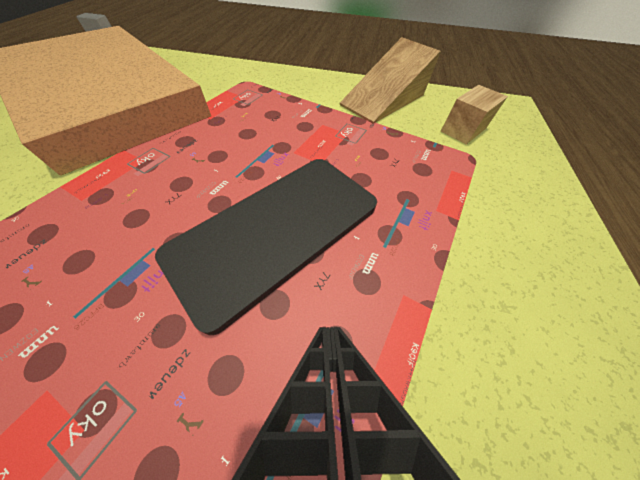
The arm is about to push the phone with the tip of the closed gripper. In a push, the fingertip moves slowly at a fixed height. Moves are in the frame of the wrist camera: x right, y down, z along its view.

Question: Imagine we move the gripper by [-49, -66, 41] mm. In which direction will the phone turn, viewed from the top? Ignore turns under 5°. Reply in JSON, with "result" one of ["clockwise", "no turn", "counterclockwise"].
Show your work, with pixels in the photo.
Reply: The push goes from [329, 333] to [264, 227].
In the photo, it goes mostly up.
The center of mass is at [277, 227].
The push's line passes left of the center of mass.
Pushing up, left of the center of mass, turns it clockwise.
Answer: {"result": "clockwise"}

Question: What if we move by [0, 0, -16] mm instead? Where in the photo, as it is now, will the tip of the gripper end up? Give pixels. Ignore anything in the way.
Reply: [330, 345]

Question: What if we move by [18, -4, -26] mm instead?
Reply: [367, 346]

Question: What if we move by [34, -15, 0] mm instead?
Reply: [385, 308]

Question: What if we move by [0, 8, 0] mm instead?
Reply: [329, 346]
